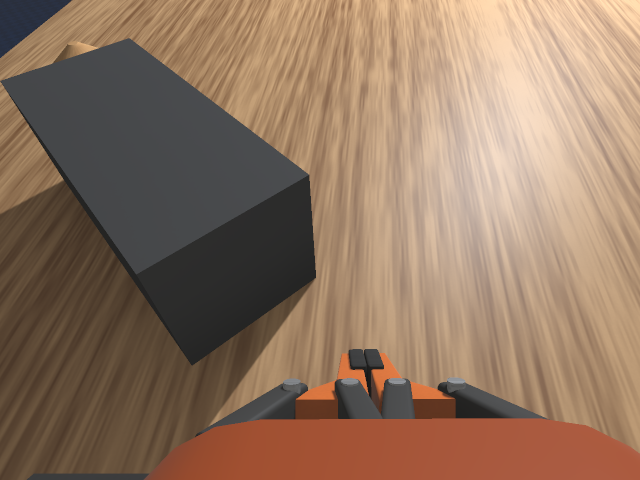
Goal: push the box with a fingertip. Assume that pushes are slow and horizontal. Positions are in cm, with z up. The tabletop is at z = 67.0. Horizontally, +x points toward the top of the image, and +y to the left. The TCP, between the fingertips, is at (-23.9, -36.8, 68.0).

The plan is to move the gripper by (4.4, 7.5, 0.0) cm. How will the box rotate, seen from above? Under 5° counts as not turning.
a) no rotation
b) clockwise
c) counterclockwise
b
